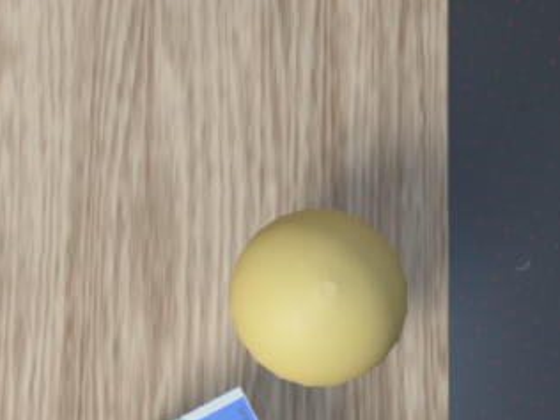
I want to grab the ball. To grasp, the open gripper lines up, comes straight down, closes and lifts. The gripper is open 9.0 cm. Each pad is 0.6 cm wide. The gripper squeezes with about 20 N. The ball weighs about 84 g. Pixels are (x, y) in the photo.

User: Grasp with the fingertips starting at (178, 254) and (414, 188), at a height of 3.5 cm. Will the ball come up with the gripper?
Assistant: No
